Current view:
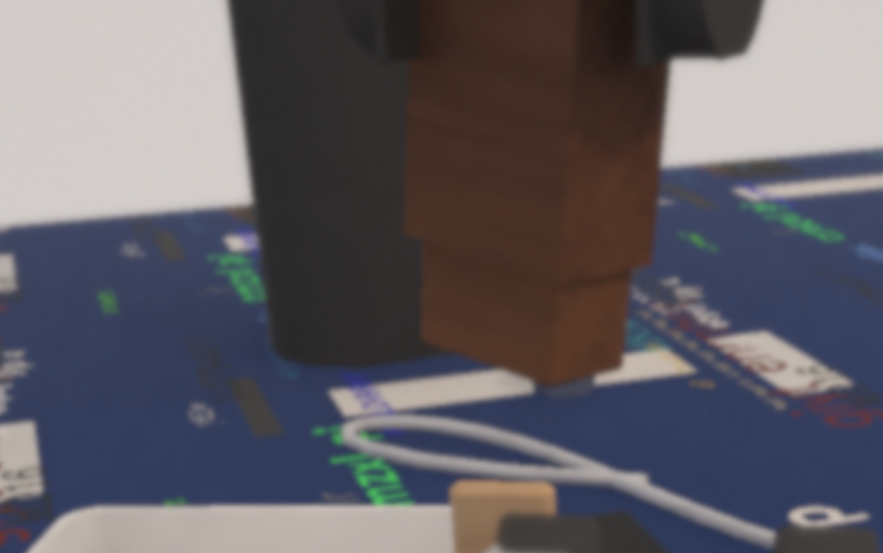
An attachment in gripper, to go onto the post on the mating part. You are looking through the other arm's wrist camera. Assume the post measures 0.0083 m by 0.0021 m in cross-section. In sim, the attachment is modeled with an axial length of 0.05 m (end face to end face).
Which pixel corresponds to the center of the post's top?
(501, 484)

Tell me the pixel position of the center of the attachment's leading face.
(520, 355)

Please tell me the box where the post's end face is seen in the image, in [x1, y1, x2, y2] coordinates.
[455, 481, 548, 487]

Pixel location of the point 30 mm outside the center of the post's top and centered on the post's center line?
(478, 74)

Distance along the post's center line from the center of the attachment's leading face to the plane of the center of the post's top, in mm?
5.7 mm

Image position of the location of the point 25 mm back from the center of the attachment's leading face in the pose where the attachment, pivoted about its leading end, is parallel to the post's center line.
(505, 37)

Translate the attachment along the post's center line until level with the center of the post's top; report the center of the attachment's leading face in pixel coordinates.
(523, 419)

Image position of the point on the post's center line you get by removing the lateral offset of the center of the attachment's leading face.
(497, 413)

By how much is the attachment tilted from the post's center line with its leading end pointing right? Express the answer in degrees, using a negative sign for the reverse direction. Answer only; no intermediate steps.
-6.0

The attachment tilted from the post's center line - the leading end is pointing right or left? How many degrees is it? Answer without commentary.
left, 6.0°

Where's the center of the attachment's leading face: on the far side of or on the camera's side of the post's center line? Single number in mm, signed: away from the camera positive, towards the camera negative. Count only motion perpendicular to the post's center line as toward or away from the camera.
15.6

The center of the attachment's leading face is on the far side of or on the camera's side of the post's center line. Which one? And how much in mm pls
far side, 15.6 mm

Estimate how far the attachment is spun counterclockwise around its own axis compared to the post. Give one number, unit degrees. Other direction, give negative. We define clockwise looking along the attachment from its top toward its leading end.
-36.5
